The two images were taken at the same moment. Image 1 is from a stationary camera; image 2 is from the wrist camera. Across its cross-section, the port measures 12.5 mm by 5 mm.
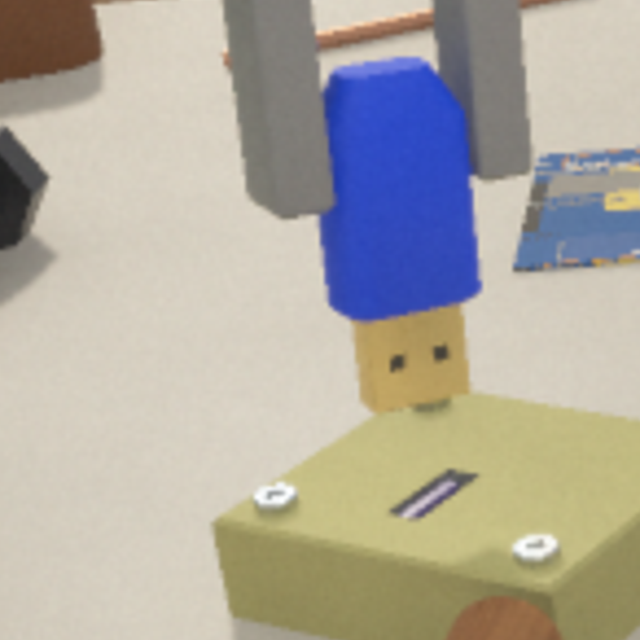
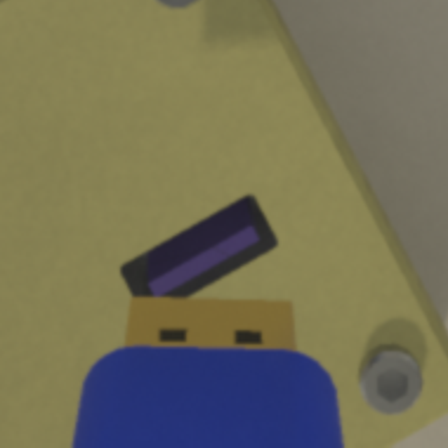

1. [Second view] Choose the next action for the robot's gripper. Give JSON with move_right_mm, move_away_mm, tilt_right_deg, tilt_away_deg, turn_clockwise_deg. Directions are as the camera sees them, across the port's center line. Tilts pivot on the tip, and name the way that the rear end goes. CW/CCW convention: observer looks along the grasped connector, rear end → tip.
{"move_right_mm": -0.2, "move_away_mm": 0.0, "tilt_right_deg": 4, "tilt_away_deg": -1, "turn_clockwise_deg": -29}
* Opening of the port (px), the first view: [433, 494]
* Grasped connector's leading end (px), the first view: [416, 399]
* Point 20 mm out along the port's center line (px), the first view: [408, 339]
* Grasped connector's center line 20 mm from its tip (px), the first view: [398, 233]
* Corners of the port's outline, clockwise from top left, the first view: [384, 513], [448, 468], [481, 474], [418, 520]
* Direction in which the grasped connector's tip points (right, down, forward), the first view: [0.02, 0.92, 0.38]
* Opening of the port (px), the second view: [199, 256]
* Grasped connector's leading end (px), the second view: [210, 327]
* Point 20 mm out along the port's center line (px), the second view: [213, 379]
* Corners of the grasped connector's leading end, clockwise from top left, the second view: [130, 295], [293, 299], [291, 360], [128, 356]
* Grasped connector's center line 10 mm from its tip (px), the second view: [209, 402]
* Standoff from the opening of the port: 12.5 mm
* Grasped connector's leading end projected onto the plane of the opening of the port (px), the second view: [202, 256]
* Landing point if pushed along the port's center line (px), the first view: [432, 494]
